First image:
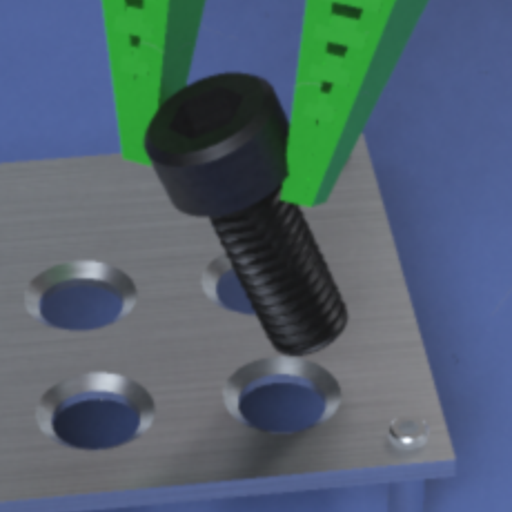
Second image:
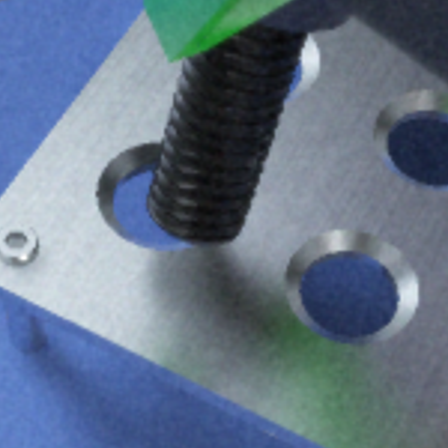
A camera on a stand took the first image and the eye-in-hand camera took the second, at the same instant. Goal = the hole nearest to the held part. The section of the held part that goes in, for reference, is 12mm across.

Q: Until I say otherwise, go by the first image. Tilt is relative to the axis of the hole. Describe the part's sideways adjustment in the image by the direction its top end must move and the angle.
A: Right, 21°
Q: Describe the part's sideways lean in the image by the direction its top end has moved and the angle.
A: Left, 21°
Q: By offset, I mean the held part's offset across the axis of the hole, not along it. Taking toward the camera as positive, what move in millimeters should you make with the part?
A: 7.2 mm
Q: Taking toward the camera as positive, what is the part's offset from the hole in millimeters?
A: -7.2 mm
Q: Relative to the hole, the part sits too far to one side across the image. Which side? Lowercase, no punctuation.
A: right
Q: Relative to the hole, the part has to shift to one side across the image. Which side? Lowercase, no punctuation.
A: left
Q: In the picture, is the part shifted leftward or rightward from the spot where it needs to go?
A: It's shifted rightward.
